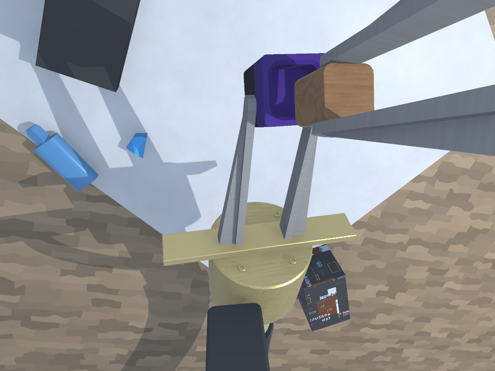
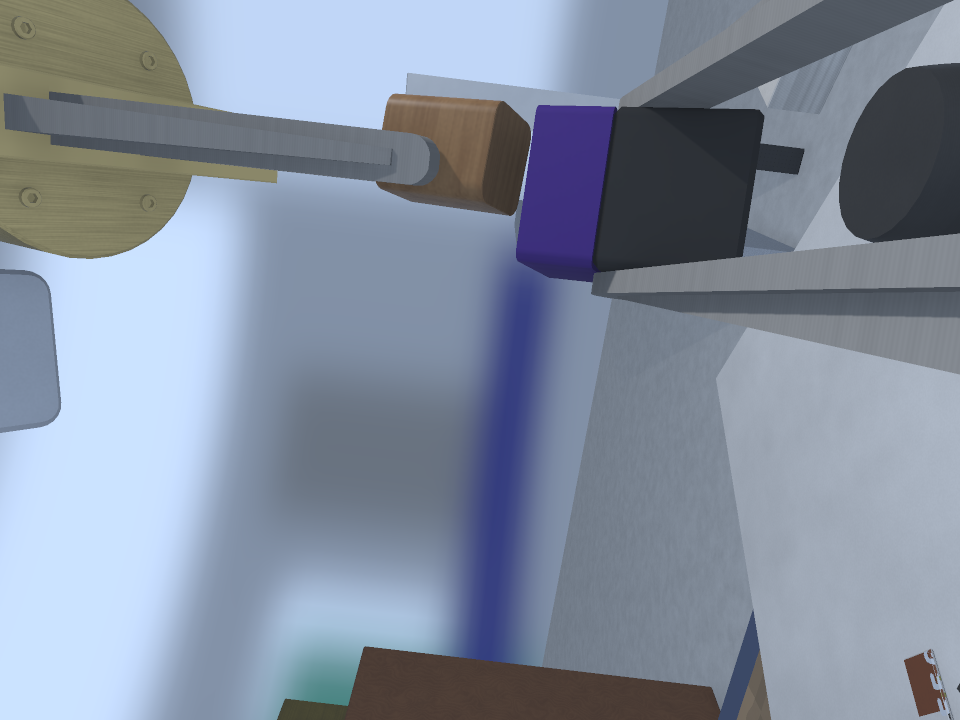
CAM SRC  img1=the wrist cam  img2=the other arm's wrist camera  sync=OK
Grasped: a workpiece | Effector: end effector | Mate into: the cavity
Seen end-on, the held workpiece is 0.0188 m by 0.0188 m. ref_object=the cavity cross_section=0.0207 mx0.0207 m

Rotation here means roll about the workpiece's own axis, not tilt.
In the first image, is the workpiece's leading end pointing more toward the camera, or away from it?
away
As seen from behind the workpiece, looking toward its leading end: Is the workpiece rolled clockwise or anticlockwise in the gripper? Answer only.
anticlockwise
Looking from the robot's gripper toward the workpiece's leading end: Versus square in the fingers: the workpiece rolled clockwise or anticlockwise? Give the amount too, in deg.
anticlockwise, 9°
